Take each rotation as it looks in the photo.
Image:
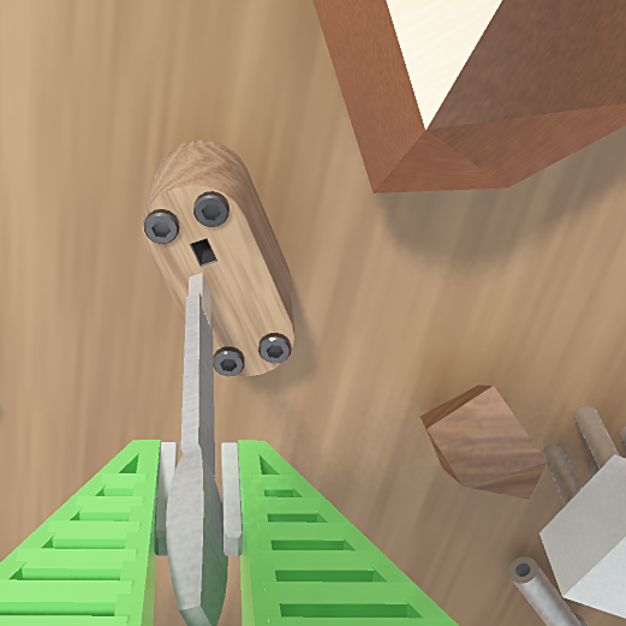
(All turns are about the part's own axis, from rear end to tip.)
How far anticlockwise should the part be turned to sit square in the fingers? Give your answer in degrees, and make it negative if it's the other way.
-21

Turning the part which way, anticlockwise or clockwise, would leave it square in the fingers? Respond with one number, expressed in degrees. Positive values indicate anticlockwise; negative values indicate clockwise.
-21
